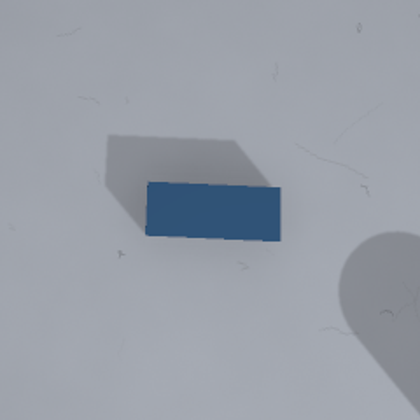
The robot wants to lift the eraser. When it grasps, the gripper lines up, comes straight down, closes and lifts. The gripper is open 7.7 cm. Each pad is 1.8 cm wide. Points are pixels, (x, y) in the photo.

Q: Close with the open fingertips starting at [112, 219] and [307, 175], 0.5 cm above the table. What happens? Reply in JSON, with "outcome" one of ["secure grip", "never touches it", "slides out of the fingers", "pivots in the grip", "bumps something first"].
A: {"outcome": "secure grip"}
